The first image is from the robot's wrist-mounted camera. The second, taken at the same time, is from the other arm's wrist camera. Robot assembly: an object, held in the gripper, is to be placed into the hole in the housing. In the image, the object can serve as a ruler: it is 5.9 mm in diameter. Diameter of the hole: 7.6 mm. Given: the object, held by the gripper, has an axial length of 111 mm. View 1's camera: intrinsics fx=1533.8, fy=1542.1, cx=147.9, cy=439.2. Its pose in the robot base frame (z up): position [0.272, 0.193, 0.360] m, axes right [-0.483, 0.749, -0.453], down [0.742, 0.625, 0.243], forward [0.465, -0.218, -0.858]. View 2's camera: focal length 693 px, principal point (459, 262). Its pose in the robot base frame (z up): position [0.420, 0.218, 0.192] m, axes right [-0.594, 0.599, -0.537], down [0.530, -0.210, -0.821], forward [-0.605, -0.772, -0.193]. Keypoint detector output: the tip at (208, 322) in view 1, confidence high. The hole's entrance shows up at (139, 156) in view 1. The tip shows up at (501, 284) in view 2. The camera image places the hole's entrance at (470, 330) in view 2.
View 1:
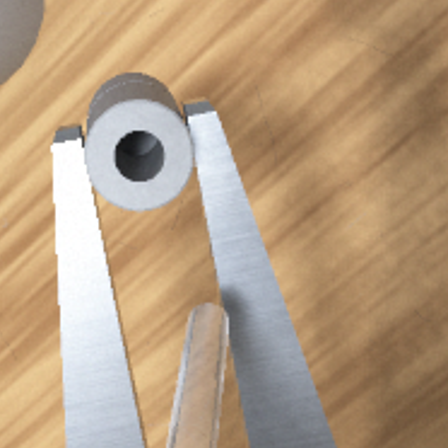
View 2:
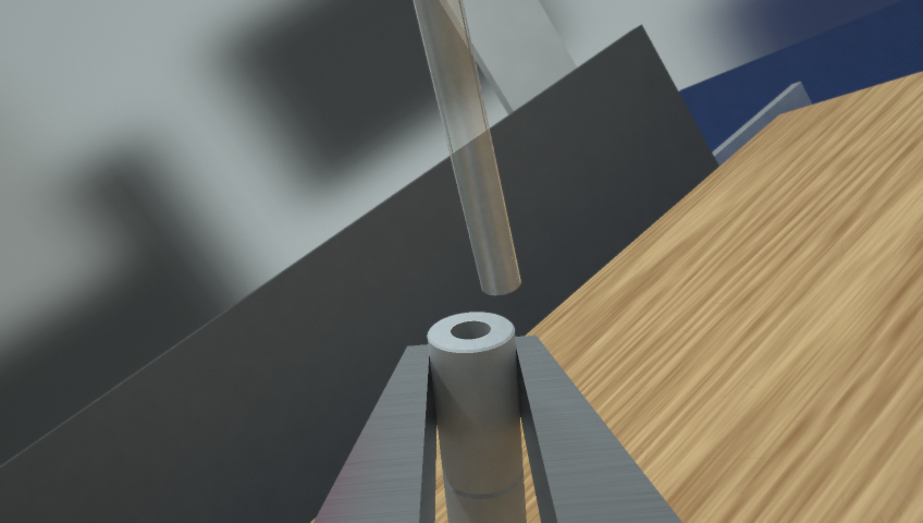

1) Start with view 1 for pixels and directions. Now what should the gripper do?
Tilt the object's rear end 6.4° to the right and 7.9° toward the top of the picture, pivoting on its tip. Move the object 0.93 cm to the left and 2.09 cm toward the top of the picture. Then slide it straight in.
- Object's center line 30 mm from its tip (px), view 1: (196, 411)
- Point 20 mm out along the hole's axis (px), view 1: (142, 175)
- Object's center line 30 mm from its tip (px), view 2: (457, 85)
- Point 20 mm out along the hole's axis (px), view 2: (461, 228)
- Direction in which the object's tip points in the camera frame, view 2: [0.22, 0.86, 0.45]
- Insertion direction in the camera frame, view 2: [0.08, 0.93, 0.35]
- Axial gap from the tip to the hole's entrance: 1.80 cm
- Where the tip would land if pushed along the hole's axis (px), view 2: (508, 390)
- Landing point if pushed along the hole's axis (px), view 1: (200, 295)
